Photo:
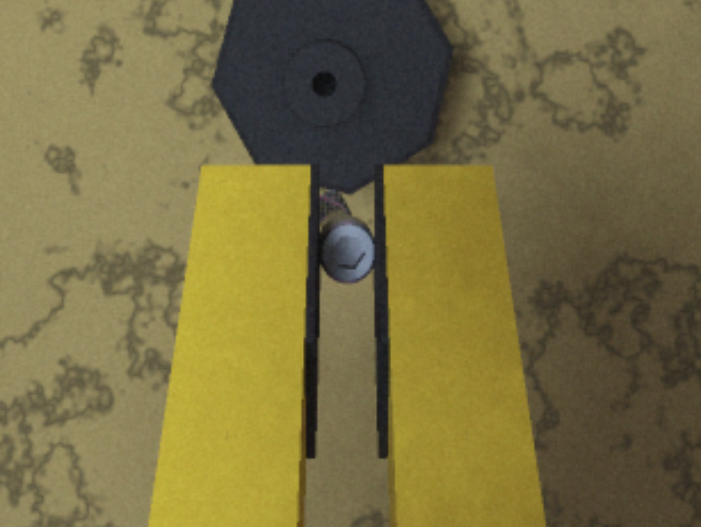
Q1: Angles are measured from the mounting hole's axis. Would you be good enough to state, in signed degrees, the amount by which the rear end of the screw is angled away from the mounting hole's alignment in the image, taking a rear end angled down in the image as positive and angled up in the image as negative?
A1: -5°

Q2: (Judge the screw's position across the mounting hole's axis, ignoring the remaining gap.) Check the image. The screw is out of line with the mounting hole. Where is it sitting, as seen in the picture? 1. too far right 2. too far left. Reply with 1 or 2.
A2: 1

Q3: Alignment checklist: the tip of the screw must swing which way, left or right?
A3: right
